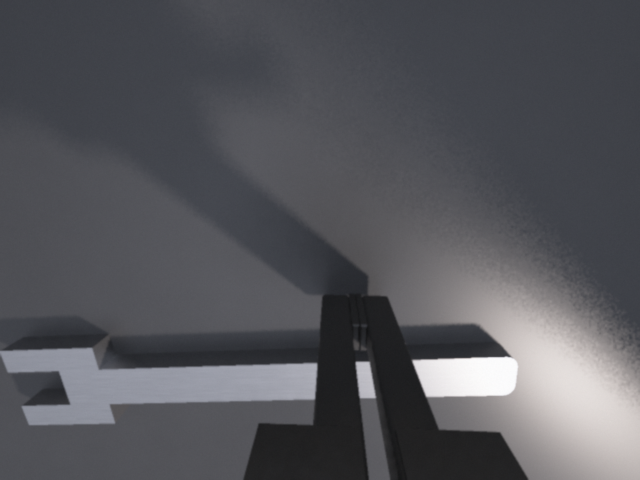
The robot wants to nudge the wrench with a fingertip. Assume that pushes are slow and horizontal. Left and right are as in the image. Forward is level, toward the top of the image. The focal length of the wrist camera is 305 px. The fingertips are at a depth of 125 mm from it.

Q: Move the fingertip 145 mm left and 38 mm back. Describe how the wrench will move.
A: It slides, and turns counterclockwise by about 10° (seen from above).
